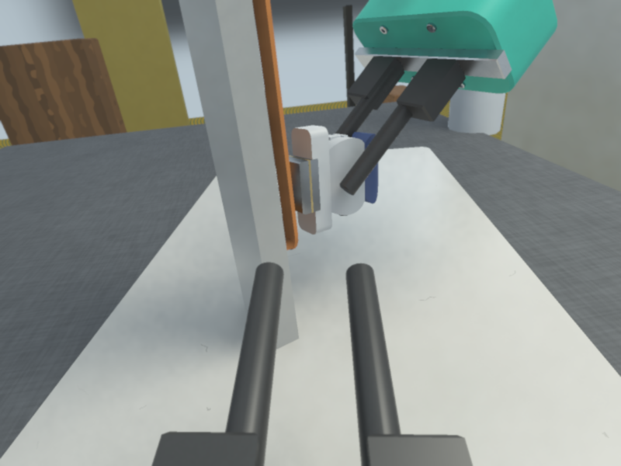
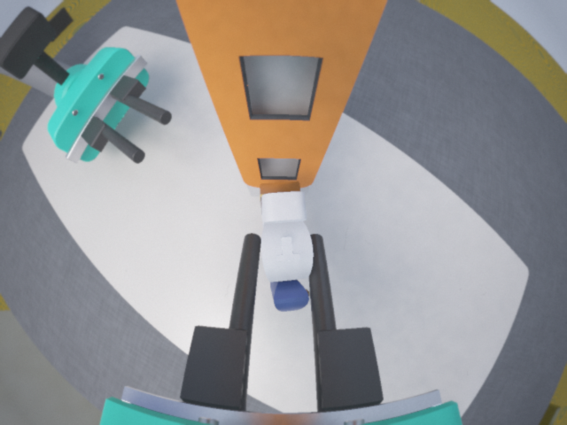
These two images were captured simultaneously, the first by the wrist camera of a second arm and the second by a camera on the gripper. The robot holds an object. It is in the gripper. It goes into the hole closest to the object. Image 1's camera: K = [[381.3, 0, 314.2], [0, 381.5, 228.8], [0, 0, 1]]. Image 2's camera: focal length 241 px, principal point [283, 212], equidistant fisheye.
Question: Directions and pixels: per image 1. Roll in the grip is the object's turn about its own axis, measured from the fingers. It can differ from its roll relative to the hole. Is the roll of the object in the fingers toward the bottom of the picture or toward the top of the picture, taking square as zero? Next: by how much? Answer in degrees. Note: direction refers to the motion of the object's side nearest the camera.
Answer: Up, 5°
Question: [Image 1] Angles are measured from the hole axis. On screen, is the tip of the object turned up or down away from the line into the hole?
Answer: up
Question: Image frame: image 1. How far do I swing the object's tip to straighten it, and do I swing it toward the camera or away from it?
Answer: 7°, away from the camera
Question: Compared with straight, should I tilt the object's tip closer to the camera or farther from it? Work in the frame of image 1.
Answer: Farther from the camera.
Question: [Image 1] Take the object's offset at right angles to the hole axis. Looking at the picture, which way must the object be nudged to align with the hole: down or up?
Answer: Up
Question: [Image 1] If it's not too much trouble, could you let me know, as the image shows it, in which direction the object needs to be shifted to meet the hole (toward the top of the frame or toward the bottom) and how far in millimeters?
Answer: Toward the top of the frame, 2 mm
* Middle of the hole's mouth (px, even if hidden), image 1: [274, 187]
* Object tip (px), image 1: [291, 186]
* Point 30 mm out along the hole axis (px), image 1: [325, 172]
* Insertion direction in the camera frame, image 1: [-0.85, 0.31, -0.43]
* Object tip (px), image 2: [277, 188]
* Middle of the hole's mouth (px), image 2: [278, 170]
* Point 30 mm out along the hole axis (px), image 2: [278, 230]
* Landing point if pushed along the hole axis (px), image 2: [277, 171]
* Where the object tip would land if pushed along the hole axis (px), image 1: [275, 191]
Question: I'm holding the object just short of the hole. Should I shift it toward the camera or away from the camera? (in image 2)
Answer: I should shift it toward the camera.
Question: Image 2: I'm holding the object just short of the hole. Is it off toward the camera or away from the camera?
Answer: It's off away from the camera.
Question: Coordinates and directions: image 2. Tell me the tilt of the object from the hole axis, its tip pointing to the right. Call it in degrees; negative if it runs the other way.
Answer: -6
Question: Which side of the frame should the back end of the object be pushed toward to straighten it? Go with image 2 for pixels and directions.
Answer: Left
